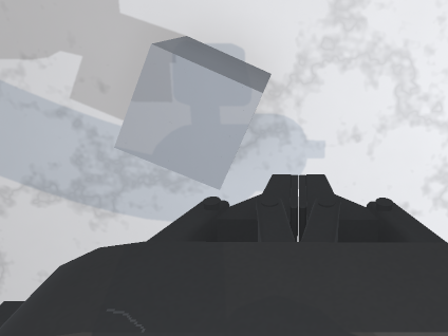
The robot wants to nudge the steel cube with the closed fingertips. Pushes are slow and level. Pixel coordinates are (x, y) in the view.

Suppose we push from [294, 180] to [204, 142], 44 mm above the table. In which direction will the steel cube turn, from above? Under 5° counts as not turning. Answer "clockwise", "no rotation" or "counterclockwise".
clockwise
